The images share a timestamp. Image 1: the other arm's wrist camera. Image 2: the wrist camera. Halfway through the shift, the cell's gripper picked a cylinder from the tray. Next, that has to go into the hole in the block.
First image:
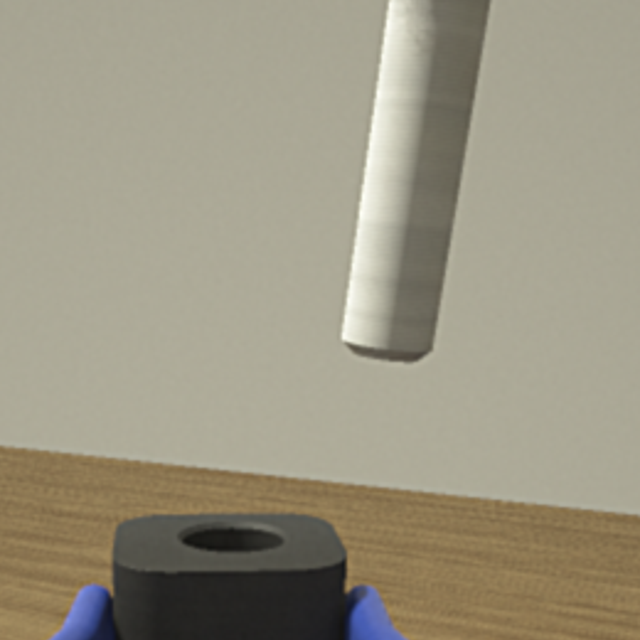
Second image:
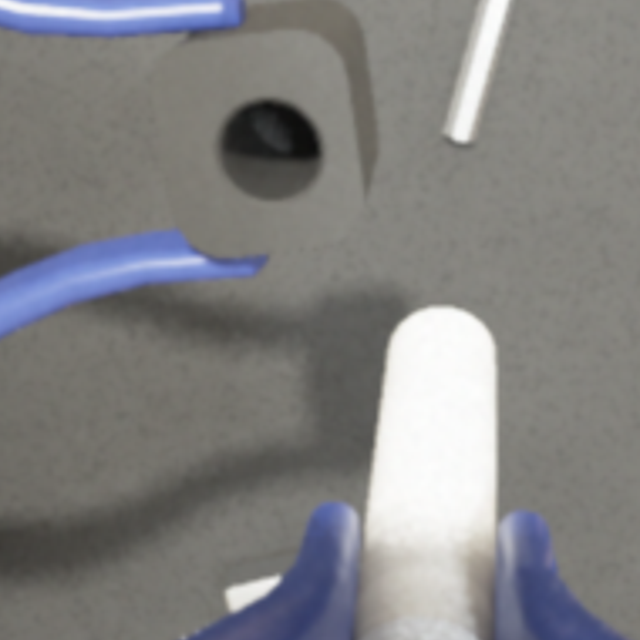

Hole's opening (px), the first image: (233, 536)
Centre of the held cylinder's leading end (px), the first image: (385, 356)
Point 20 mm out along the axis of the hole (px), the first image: (234, 390)
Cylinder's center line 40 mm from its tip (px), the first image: (429, 71)
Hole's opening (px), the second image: (269, 153)
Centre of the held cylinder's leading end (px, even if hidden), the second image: (442, 350)
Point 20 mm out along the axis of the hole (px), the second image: (250, 187)
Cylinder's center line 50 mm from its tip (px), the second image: (428, 563)
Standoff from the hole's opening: 22 mm
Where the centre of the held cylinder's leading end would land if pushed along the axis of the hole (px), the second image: (445, 300)
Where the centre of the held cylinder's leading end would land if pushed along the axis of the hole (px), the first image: (379, 496)

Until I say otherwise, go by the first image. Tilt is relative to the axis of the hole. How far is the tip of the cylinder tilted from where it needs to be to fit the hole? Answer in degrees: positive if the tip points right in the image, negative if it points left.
-6°

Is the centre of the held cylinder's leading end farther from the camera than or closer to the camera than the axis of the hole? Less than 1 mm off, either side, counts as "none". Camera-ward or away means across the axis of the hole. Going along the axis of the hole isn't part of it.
Farther

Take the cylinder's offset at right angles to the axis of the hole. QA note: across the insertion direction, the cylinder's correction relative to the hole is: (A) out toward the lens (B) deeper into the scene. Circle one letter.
A

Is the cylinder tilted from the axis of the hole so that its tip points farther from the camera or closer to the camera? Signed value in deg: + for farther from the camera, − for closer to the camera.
0

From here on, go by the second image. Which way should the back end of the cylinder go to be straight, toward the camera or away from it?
Toward the camera, by 6°.

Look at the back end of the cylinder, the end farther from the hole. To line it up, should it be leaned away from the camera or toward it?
Toward it

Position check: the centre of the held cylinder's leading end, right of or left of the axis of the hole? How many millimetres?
Right, 29 mm
